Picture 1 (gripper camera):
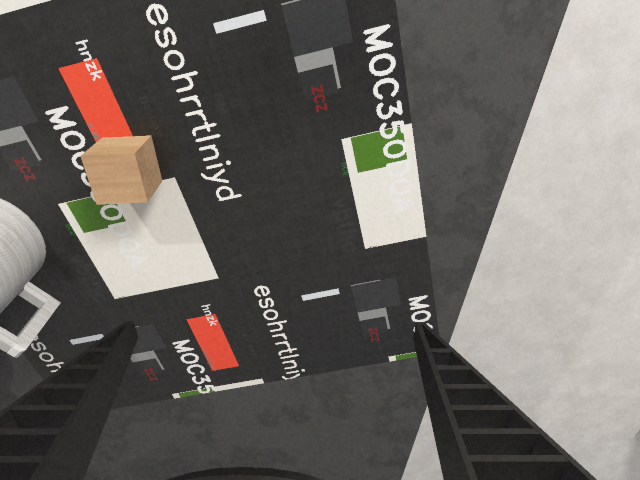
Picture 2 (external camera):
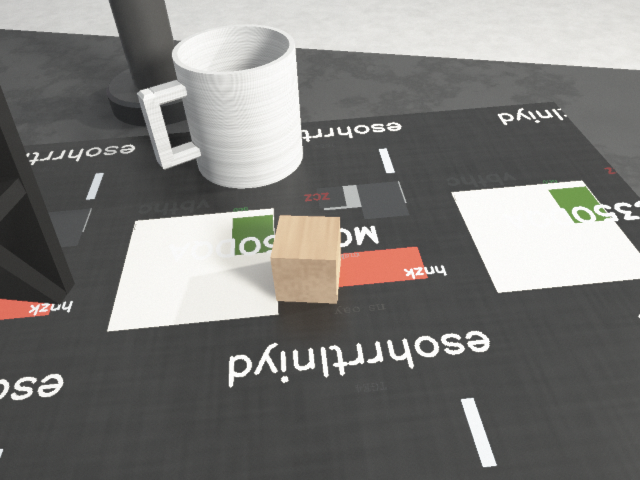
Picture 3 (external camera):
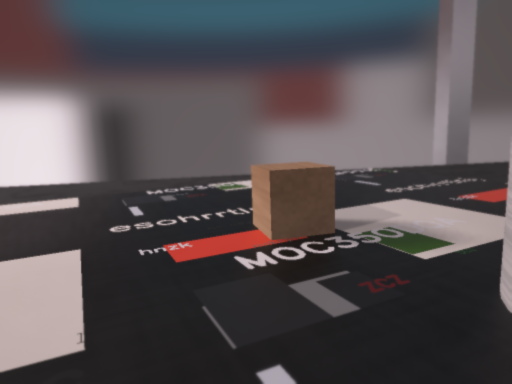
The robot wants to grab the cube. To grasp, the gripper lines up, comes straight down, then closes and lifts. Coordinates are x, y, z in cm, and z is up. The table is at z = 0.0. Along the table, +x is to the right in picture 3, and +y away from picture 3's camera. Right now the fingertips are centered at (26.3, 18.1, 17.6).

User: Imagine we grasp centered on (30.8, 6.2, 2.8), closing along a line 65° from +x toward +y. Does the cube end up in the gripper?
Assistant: No.
